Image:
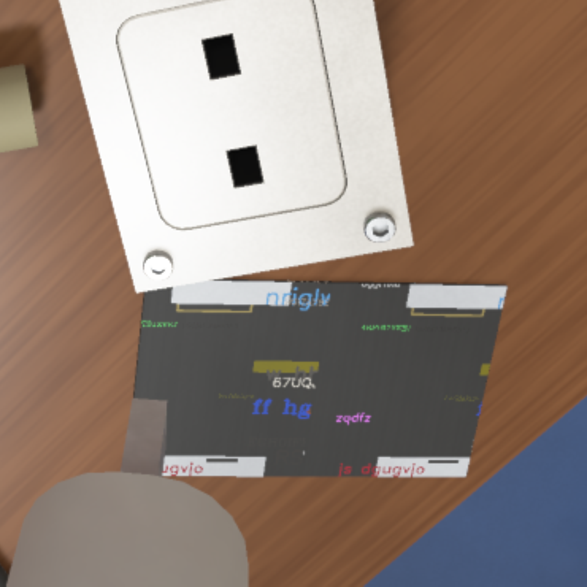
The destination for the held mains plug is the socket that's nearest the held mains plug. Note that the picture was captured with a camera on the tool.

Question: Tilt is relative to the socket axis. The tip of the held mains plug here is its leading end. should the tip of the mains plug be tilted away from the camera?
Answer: no
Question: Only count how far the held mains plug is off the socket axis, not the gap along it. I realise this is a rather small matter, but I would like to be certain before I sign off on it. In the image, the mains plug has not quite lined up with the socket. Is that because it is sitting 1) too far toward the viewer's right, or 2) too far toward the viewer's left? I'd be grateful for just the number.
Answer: 2
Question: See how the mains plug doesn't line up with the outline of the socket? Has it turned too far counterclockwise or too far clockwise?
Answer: clockwise
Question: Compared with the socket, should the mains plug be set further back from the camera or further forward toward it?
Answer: Further forward
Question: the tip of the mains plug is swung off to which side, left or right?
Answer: right
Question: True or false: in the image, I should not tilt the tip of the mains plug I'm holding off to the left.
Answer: False
